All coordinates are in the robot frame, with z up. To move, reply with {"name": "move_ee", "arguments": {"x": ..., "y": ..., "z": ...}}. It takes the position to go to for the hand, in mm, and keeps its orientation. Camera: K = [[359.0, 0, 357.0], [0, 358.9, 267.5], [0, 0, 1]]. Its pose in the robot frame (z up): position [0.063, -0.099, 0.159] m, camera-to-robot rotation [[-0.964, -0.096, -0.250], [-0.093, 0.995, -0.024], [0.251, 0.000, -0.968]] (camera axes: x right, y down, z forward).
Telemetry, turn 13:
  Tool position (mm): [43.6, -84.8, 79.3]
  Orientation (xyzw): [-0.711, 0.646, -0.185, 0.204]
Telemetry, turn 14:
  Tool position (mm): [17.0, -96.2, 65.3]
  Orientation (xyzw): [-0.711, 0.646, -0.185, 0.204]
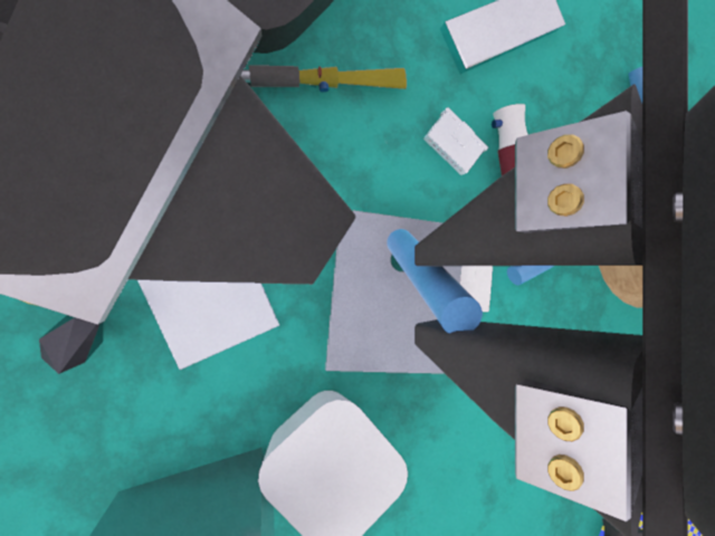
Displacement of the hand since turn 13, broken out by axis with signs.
[-26.6, -11.4, -14.0]

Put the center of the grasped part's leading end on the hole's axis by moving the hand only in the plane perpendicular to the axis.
{"name": "move_ee", "arguments": {"x": 10.3, "y": -90.1, "z": 65.3}}

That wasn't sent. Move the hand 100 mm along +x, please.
{"name": "move_ee", "arguments": {"x": 117.0, "y": -96.2, "z": 65.3}}
